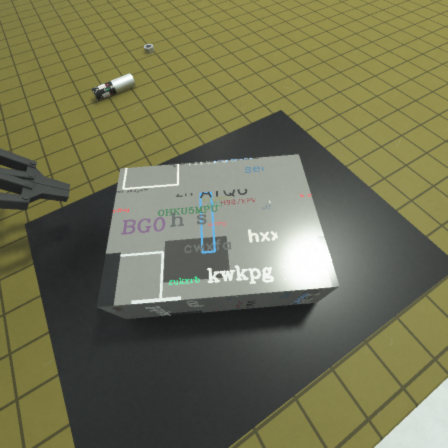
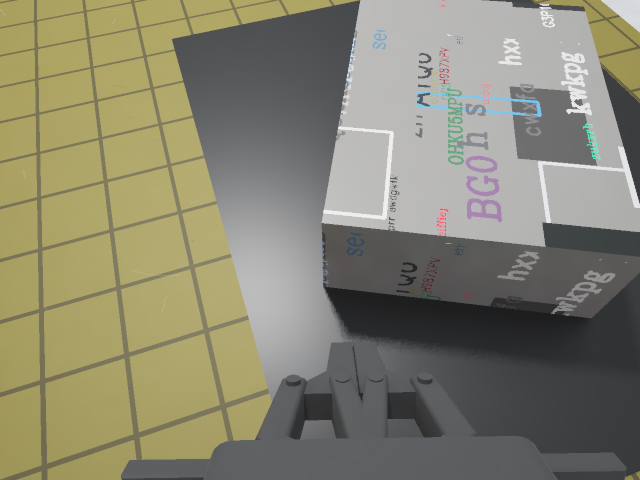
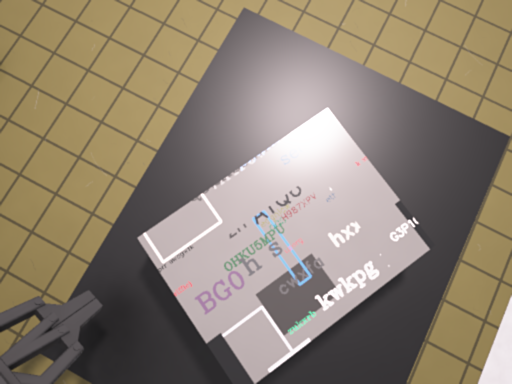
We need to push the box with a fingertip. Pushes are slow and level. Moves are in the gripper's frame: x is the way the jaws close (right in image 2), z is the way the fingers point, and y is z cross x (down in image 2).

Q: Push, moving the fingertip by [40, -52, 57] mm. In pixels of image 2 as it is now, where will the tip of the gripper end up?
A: [430, 190]

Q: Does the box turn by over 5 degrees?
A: No

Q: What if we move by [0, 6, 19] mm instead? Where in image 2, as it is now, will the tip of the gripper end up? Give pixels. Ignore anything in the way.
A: [349, 344]

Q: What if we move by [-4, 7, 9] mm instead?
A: [340, 360]

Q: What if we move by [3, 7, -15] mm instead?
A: [362, 390]
